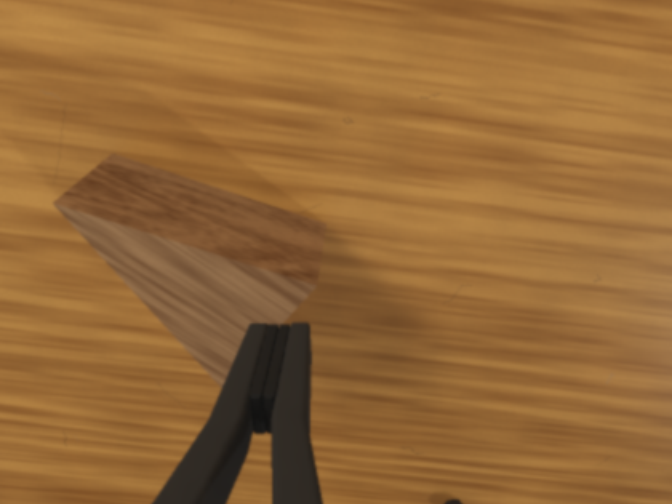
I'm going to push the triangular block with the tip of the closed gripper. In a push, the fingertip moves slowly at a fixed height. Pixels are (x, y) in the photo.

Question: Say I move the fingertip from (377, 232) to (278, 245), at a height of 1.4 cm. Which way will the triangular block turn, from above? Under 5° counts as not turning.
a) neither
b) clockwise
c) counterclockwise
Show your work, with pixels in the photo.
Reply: In the photo, it goes mostly left.
The center of mass is at (217, 262). Projected to the push's height, it's at (222, 251).
The push's line passes through the center of mass.
Pushing left, through the center of mass, slides it with almost no turn.
Answer: a
